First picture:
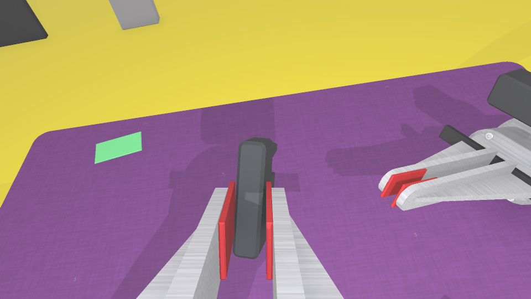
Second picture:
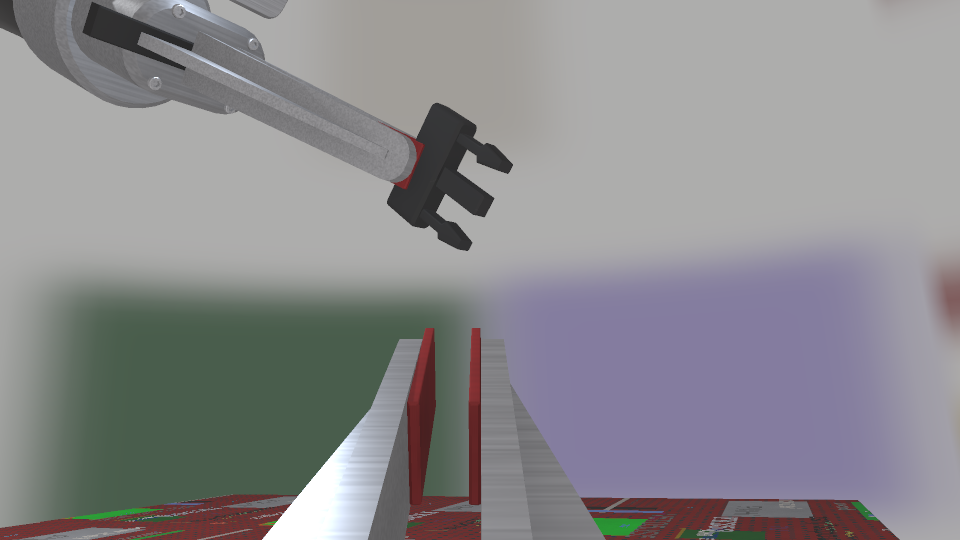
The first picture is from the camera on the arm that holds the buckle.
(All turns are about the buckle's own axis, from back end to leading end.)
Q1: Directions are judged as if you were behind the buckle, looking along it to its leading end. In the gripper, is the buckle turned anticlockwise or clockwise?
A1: clockwise
